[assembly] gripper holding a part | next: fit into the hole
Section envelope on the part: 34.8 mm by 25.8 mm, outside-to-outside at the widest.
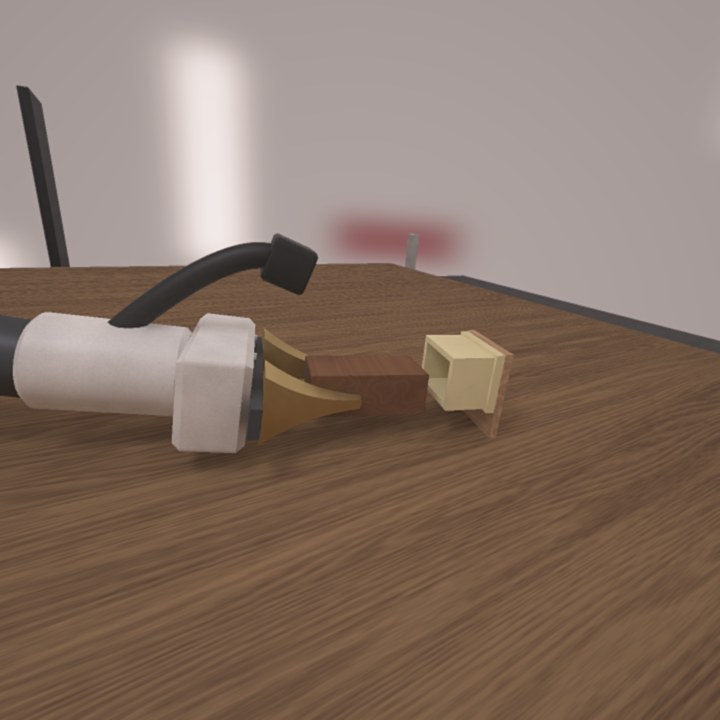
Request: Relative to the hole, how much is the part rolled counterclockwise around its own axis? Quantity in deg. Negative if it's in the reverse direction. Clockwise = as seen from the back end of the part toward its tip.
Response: 2

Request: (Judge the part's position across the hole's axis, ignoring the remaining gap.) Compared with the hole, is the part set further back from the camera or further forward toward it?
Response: Further back

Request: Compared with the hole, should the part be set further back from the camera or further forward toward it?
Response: Further forward
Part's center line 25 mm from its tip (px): (379, 383)
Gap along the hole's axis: 11.0 mm
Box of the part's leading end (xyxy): [406, 356, 429, 411]
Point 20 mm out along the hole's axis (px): (405, 371)
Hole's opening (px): (435, 370)
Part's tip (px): (417, 383)
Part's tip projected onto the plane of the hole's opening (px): (432, 382)

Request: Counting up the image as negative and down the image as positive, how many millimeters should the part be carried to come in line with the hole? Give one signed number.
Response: -7.5 mm

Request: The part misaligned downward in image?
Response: Yes
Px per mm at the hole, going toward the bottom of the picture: 1.6
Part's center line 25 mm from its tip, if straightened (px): (379, 384)

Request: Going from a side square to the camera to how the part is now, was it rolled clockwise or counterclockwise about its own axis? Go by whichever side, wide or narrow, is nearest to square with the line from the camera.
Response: Clockwise
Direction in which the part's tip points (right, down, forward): [0.97, 0.00, 0.22]
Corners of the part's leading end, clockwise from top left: (410, 356), (429, 375), (424, 411), (406, 389)
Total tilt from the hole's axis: 1°
